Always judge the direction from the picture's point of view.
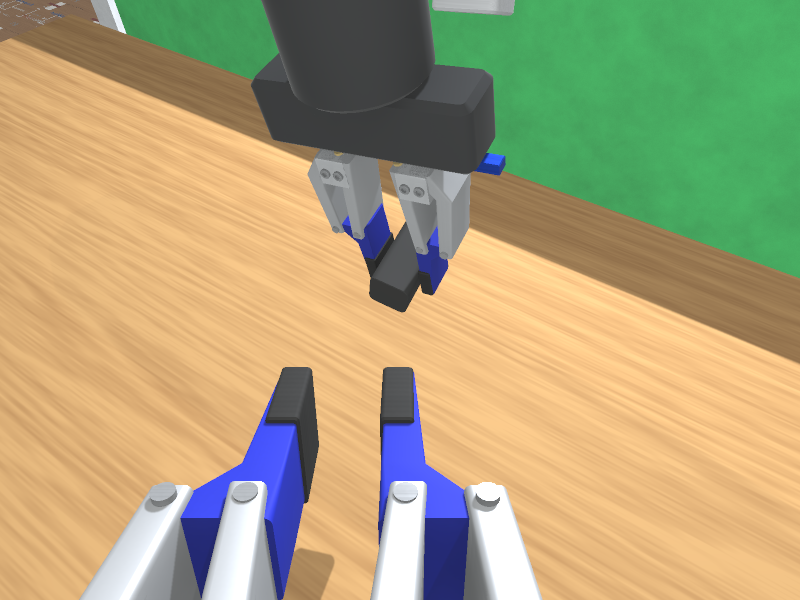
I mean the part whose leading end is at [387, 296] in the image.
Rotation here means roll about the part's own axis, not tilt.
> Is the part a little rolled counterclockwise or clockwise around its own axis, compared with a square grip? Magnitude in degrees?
16.8° clockwise
